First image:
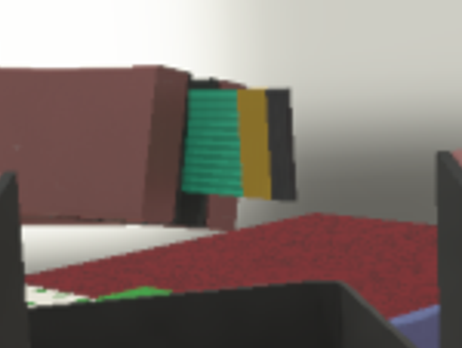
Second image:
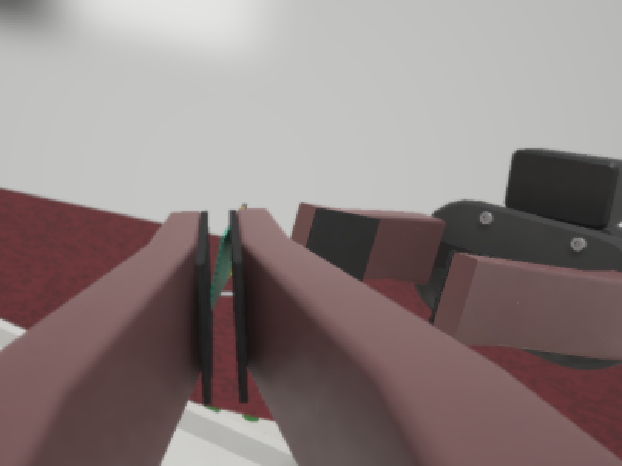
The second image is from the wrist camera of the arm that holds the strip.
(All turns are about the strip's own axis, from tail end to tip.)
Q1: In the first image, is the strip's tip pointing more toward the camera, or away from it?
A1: Toward

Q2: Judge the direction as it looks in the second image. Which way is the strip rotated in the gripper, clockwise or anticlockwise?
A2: Clockwise

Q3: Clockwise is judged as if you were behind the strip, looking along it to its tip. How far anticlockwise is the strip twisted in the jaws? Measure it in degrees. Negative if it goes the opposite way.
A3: -13

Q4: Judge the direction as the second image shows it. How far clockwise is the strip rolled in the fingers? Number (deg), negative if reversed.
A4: 13
